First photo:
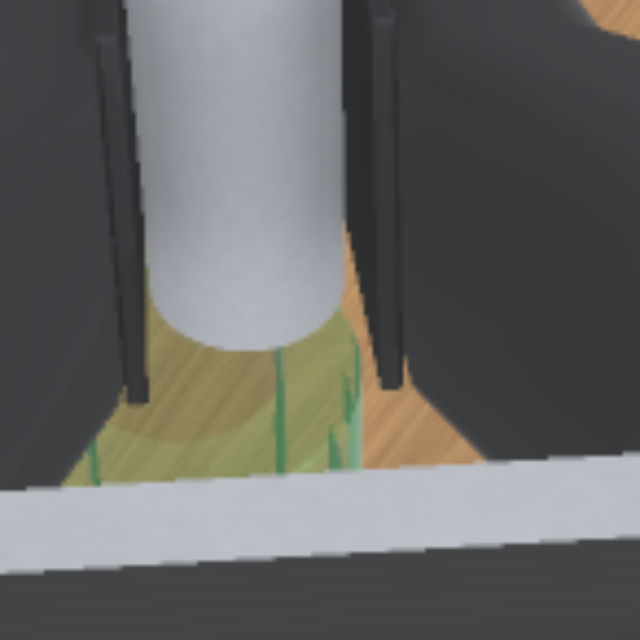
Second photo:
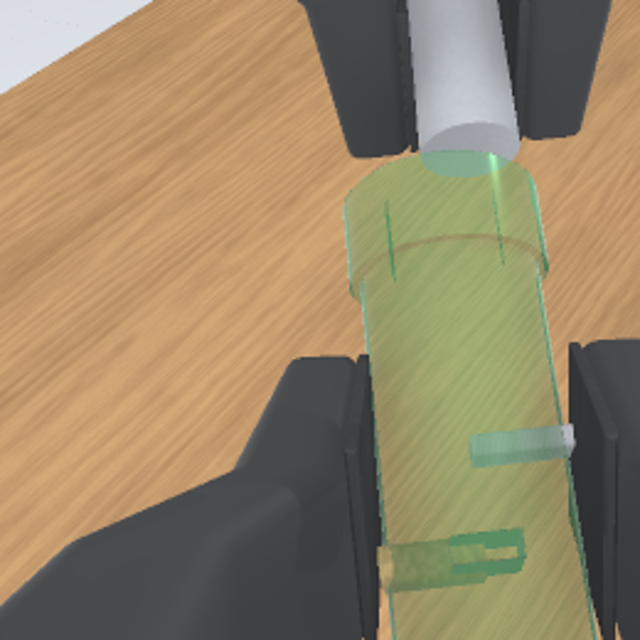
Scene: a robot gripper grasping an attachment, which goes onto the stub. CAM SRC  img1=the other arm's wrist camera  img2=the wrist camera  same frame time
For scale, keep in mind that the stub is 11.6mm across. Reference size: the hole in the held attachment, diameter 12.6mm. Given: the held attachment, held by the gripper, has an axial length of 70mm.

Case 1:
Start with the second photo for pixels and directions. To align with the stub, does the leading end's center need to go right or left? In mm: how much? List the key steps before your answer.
Leading end at (439, 202), stub at (470, 151)
Gap along the axis ≈ 6.3 mm
Pushed straight on, it lands at (433, 154)
Its miss has a component of 37.0 px left
Scale that way ≈ 8.6 px/mm
Offset = 37.0 / 8.6 = 4.3 mm
Final answer: 4.3 mm right
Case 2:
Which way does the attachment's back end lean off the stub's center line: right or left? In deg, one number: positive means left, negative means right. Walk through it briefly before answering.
Leading end at (439, 202)
30 mm back along its center line: (471, 456)
If it were straight, that would be at (471, 456)
The difference has a component of 0.0 px right
At about 9.67 px/mm, that's 0.0 / 9.67 = 0.0 mm
Its back end leans asin(0.0 / 30) = 0° that way
Final answer: 0
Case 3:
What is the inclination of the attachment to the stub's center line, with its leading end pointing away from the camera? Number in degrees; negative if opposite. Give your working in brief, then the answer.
Leading end at (439, 202)
30 mm back along its center line: (471, 456)
If it were straight, that would be at (471, 456)
The difference has a component of 0.0 px farther from the camera
At about 2.44 px/mm, that's 0.0 / 2.44 = 0.0 mm
Its back end leans asin(0.0 / 30) = 0° that way
Final answer: 0
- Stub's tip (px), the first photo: (246, 278)
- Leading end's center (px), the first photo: (180, 360)
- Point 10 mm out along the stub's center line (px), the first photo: (252, 397)
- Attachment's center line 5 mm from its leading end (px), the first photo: (184, 417)
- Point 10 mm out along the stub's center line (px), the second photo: (481, 227)
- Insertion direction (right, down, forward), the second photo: [-0.10, -0.93, 0.35]
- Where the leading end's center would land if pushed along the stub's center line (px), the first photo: (174, 284)
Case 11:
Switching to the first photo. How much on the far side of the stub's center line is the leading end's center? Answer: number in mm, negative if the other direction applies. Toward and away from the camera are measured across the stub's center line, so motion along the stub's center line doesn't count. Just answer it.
-0.2
